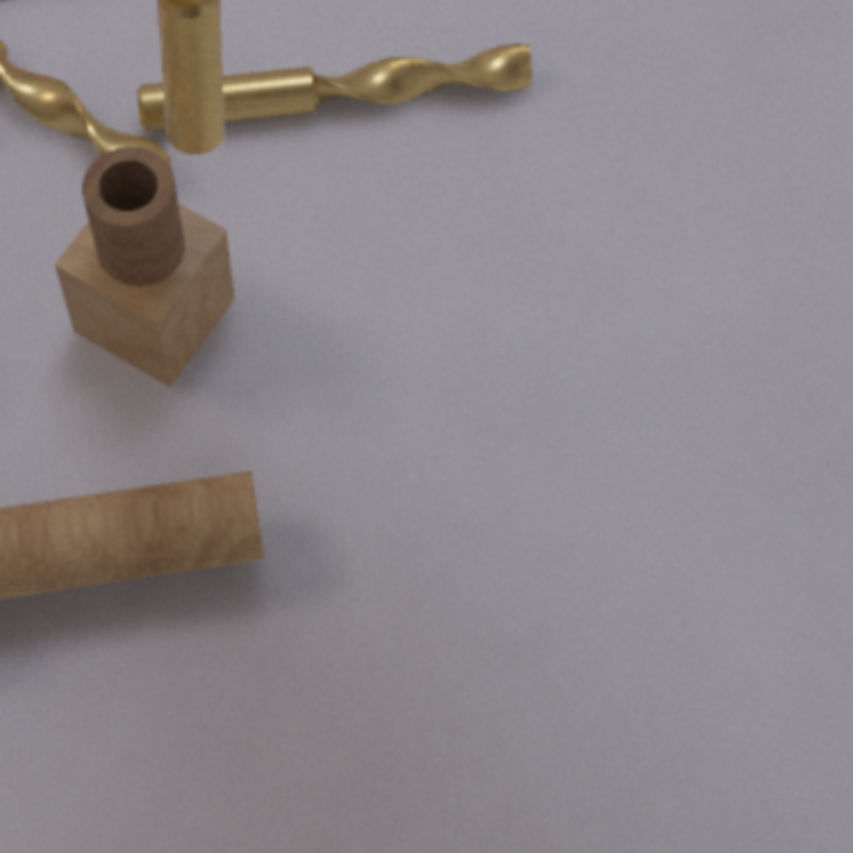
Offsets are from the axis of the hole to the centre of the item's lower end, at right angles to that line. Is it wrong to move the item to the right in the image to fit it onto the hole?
Yes
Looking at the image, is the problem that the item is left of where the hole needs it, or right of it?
It's right of it.
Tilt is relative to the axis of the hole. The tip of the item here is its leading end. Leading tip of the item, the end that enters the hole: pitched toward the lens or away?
Toward the lens
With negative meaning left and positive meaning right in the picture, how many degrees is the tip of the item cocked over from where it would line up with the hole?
-3°
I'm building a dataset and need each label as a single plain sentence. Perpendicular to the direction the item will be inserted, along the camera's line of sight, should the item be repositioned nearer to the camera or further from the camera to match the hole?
It should be repositioned further from the camera.
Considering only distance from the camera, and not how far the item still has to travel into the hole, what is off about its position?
It is too close to the camera
